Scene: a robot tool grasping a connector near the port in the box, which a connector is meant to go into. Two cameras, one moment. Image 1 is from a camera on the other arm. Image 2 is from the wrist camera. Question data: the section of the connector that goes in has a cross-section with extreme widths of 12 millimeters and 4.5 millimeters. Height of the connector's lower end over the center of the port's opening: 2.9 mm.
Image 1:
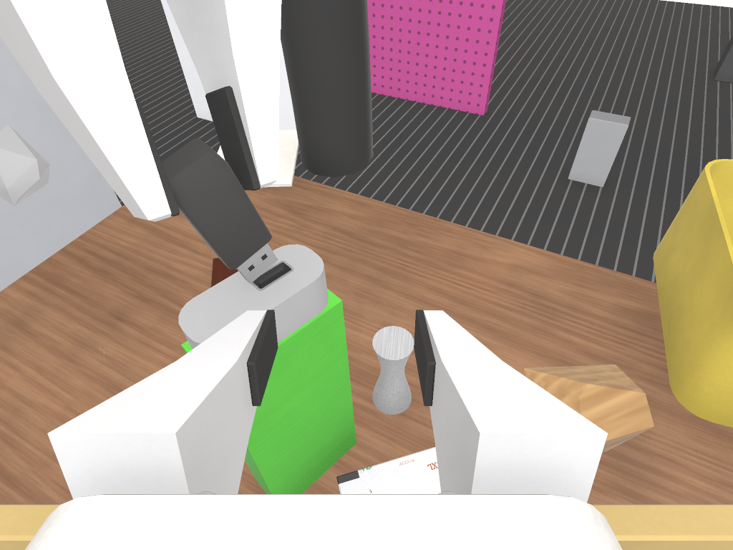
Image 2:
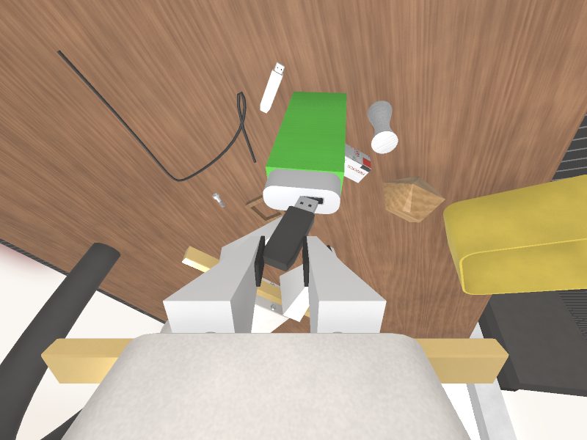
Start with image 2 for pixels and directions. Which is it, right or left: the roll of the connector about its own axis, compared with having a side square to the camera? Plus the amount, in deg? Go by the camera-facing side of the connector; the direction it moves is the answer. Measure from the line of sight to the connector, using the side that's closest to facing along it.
Left, 17 deg
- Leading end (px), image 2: (309, 200)
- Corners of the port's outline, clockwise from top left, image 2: (302, 196), (323, 198), (322, 204), (302, 202)
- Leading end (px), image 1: (261, 268)
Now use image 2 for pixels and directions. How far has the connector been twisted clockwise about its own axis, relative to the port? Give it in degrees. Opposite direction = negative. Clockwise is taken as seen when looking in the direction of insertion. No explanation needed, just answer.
2
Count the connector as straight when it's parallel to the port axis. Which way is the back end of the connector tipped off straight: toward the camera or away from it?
The back end is tipped away from the camera.
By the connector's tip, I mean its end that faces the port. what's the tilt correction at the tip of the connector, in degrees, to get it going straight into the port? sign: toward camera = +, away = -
-2°
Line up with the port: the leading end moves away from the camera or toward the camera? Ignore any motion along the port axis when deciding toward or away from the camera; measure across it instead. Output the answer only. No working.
Away
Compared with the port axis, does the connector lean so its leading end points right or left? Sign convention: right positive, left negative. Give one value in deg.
14
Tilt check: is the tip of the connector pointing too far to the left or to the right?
right
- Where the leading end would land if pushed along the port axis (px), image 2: (309, 197)
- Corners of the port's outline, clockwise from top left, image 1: (251, 281), (282, 261), (292, 269), (260, 289)
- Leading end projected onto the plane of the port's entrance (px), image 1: (262, 274)
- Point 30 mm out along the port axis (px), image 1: (253, 201)
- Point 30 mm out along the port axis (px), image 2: (307, 238)
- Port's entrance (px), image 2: (312, 200)
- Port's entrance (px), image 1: (272, 275)
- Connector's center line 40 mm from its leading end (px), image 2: (281, 251)
